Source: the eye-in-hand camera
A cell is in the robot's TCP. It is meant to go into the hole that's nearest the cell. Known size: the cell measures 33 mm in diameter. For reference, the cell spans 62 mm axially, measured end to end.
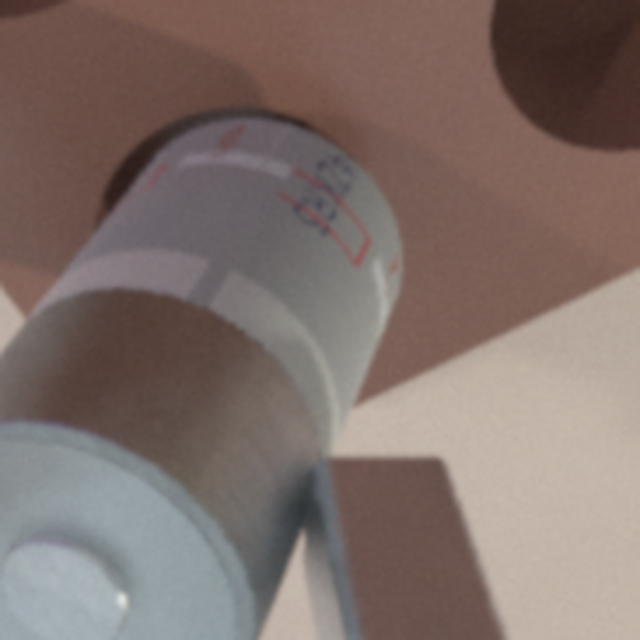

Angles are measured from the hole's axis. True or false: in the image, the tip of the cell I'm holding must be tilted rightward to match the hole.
False
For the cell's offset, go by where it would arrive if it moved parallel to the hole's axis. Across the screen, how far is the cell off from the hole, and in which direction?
3.2 mm to the right
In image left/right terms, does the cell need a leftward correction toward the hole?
Yes
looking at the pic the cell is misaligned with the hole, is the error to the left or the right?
to the right
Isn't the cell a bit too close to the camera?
Yes
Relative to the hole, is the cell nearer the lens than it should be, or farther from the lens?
Nearer
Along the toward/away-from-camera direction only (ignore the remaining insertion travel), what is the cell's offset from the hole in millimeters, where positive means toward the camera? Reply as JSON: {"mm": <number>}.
{"mm": 1.5}
